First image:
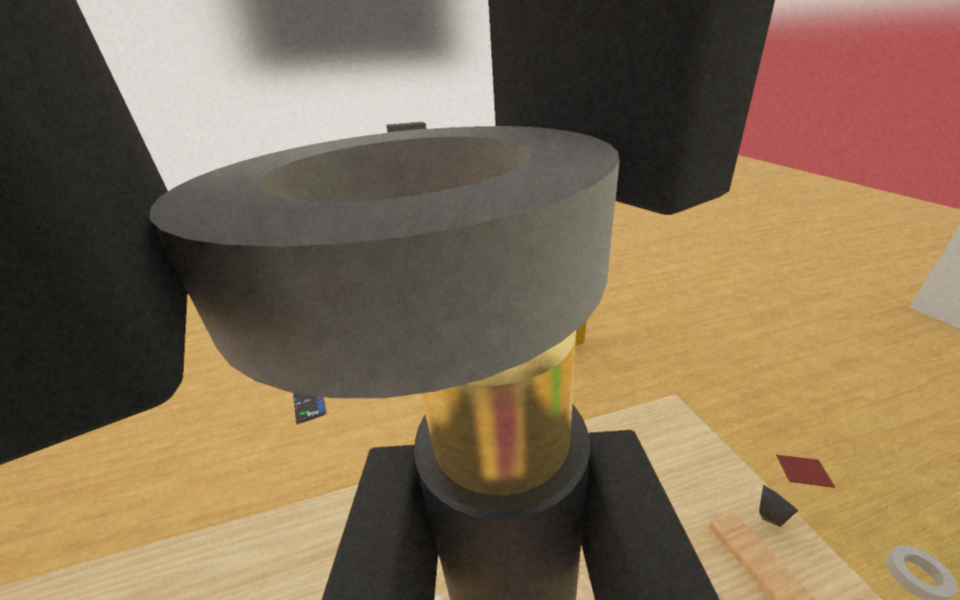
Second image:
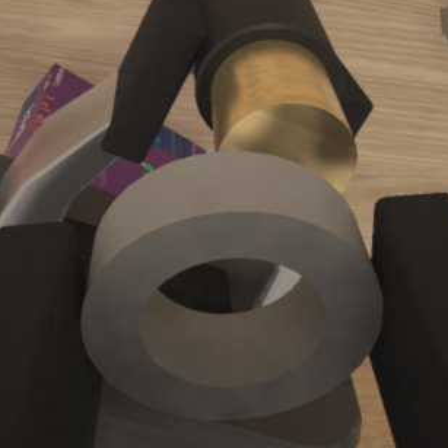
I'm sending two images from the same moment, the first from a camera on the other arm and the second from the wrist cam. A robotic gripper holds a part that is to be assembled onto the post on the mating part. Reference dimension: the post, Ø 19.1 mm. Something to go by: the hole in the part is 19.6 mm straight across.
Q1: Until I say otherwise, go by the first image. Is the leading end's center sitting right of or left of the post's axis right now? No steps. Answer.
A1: left
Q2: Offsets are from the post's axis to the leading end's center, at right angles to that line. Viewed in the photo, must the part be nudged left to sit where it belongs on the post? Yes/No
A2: No
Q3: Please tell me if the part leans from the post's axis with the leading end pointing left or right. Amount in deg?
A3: 0 degrees
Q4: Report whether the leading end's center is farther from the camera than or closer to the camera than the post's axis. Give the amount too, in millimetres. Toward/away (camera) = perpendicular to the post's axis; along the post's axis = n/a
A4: closer, 6.8 mm
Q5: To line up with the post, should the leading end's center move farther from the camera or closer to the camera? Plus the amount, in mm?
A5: farther, 6.8 mm
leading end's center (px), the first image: (417, 269)
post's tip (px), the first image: (492, 328)
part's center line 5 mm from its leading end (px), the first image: (408, 213)
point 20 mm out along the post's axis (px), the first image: (478, 150)
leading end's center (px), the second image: (227, 256)
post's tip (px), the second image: (286, 163)
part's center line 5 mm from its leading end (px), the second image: (230, 293)
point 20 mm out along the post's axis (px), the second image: (316, 289)
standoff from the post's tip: 12.0 mm
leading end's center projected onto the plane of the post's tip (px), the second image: (221, 187)
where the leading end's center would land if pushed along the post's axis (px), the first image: (436, 374)
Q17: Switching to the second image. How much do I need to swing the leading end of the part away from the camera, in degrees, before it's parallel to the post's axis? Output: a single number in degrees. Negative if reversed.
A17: 0
